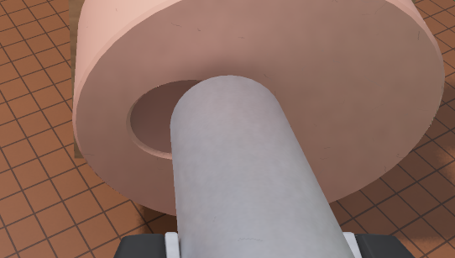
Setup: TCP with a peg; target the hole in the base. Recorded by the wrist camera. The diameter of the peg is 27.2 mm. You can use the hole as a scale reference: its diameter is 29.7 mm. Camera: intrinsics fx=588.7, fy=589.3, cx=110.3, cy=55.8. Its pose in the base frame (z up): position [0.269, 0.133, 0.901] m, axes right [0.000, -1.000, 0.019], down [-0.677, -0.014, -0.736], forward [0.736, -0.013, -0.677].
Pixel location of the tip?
(226,127)

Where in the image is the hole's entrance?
(186,122)

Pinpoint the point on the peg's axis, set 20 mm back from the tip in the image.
(238,171)

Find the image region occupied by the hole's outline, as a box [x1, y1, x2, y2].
[130, 83, 242, 157]

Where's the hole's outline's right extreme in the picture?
(242,114)

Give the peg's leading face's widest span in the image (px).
114

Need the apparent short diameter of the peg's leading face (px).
100

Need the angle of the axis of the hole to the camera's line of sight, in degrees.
49

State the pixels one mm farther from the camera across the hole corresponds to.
2.5

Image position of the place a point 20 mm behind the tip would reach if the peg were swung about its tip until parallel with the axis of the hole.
(240,198)

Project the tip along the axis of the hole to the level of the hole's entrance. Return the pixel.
(220,97)

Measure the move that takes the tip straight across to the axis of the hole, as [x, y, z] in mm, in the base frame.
[0.0, 7.8, -9.8]

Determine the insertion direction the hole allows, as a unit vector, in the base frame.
[1.00, 0.00, 0.00]

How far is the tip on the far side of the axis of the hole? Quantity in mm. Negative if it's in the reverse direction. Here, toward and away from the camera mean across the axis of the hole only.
-8

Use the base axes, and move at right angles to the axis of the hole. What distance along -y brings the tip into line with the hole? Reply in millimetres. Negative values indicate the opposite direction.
-8

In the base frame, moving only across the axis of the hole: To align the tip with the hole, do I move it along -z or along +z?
-z

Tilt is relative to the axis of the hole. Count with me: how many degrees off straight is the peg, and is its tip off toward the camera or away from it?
22 degrees, away from the camera.

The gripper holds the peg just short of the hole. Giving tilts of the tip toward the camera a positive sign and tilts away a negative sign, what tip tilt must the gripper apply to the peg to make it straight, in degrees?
+22°

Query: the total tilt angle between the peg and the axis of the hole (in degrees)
22
